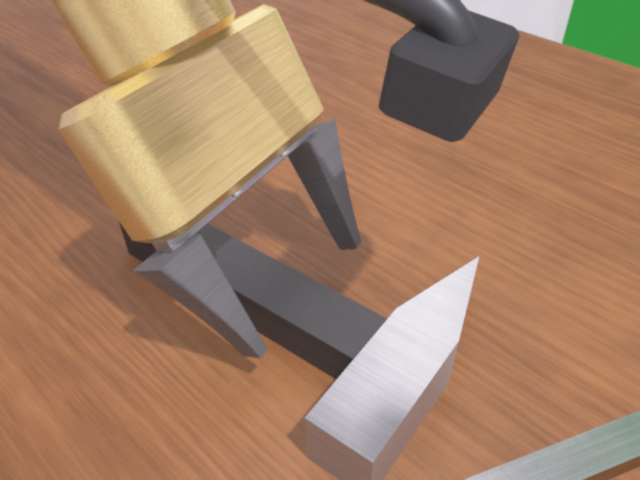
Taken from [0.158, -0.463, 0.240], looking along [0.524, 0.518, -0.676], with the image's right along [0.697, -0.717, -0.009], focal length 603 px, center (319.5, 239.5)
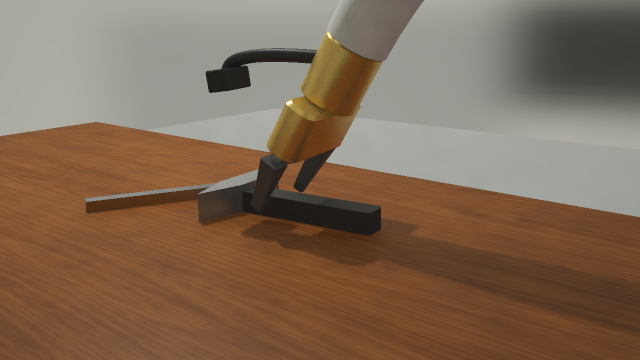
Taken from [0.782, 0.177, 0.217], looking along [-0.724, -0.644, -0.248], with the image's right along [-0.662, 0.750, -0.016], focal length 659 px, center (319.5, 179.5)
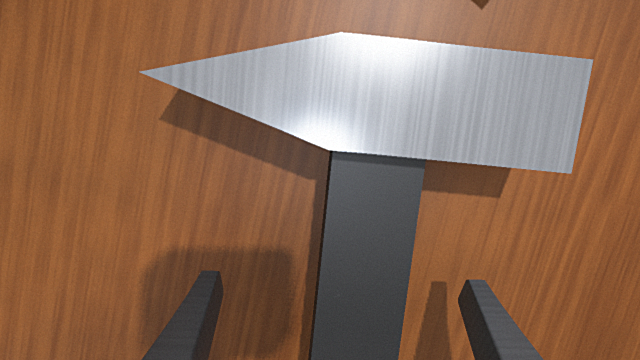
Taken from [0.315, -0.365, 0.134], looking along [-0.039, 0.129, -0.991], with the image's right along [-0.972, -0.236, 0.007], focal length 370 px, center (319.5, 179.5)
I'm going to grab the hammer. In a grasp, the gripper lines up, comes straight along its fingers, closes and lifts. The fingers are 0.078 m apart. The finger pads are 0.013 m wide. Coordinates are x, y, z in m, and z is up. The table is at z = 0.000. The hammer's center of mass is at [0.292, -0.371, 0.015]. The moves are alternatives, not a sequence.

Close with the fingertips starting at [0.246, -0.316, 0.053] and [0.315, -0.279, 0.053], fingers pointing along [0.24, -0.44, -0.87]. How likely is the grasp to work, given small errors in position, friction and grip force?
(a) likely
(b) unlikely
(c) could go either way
b

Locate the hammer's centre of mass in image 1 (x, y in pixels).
[386, 366]

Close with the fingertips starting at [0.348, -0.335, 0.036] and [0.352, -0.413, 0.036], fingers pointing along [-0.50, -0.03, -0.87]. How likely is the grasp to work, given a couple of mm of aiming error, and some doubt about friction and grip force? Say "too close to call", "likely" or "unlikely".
unlikely
